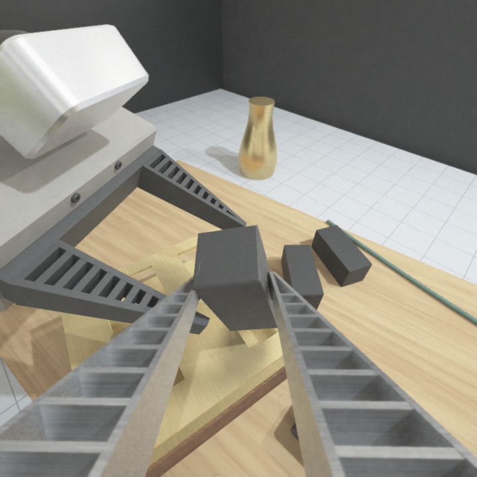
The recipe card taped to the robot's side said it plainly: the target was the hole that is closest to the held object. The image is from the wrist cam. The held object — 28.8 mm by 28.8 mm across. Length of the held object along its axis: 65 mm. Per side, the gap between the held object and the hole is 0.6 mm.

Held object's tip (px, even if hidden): (253, 306)
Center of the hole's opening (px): (255, 320)
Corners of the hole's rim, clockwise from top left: (226, 314), (260, 294), (286, 326), (250, 350)
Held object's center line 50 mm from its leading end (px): (234, 270)
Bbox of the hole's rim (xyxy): [226, 294, 286, 350]
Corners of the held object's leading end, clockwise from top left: (232, 288), (272, 284), (276, 327), (231, 330)
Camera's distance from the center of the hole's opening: 19.1 cm
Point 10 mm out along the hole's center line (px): (256, 313)
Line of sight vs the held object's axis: 22°
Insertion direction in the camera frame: [-0.01, 0.70, 0.71]
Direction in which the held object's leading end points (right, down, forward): [0.22, 0.56, 0.80]
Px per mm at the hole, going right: 1.4
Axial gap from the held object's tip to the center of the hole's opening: 21.1 mm
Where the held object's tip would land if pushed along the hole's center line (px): (251, 322)
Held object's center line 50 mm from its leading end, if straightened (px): (257, 254)
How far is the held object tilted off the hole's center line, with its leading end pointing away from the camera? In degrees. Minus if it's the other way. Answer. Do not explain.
11
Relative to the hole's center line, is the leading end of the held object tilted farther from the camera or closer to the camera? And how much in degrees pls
Farther, 11°
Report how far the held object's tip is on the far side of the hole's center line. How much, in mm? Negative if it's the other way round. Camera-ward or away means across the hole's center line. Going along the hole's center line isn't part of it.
-2.1
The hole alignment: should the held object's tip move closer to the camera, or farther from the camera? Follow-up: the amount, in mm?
Farther, 2.1 mm
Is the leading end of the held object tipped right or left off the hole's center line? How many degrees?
Right, 12°
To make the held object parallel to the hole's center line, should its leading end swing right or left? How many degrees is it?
Left, 12°
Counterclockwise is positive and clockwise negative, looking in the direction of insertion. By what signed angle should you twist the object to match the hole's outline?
+34°
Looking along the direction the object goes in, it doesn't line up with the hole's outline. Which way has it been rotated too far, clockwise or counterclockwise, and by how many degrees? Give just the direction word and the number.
clockwise 34
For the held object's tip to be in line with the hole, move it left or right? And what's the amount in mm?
Right, 2.9 mm
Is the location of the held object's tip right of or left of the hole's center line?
Left
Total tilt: 17°
